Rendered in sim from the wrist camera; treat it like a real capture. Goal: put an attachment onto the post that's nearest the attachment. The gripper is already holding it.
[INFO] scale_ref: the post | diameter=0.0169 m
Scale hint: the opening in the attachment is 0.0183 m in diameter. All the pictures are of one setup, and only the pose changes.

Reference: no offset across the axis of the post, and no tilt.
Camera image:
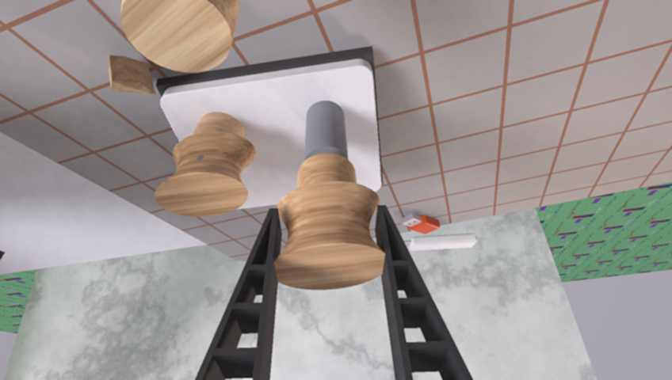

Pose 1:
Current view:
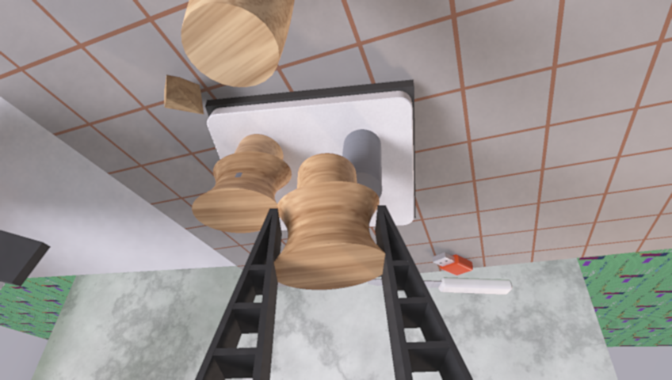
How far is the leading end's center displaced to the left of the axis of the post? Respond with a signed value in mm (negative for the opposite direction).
12.9
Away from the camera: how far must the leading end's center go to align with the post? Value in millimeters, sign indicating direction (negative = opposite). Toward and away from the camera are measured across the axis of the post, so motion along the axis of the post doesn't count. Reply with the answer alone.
6.8
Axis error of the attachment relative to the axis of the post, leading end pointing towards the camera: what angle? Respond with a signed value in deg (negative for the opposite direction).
5

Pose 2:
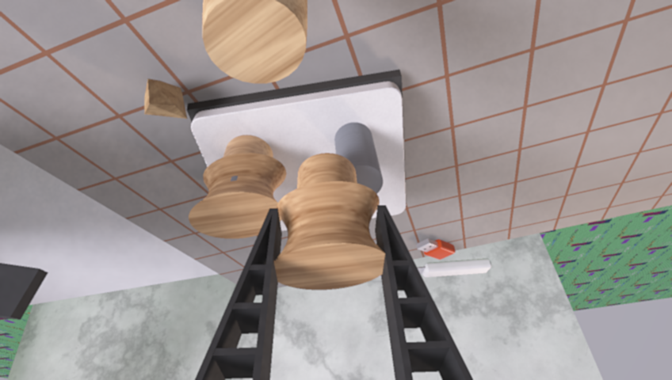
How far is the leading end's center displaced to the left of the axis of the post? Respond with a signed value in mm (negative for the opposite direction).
12.3
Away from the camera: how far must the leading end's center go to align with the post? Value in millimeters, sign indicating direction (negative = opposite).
6.5
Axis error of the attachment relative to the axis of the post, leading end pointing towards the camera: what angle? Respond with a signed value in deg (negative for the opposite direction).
5

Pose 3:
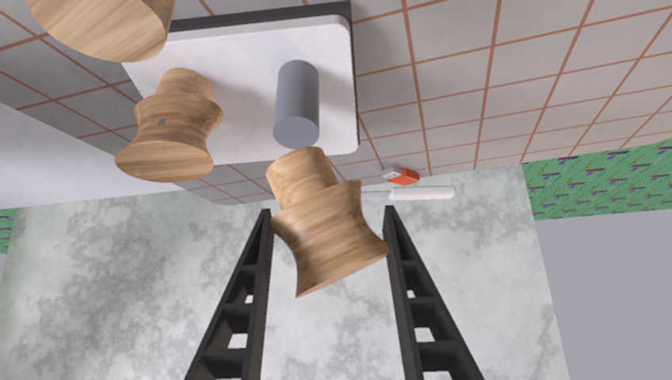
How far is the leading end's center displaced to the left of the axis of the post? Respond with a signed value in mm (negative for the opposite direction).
0.0
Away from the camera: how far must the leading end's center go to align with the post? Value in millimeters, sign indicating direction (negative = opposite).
-0.3
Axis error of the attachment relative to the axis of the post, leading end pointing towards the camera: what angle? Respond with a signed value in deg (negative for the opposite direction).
15

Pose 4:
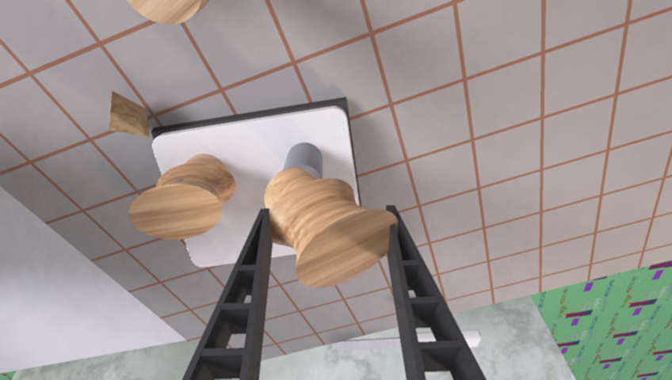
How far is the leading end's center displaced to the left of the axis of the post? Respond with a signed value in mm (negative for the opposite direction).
3.2
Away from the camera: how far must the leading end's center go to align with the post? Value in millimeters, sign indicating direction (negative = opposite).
-0.8
